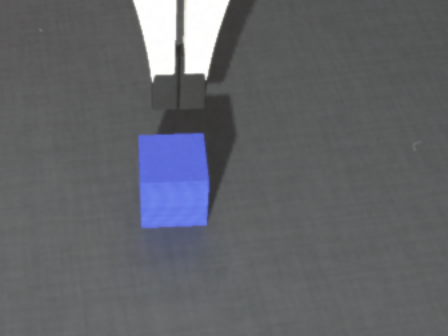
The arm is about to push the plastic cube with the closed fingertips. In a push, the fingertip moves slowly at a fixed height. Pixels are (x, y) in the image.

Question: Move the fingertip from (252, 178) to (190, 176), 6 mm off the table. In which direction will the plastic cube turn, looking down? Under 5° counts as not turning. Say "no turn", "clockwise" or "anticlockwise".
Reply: anticlockwise
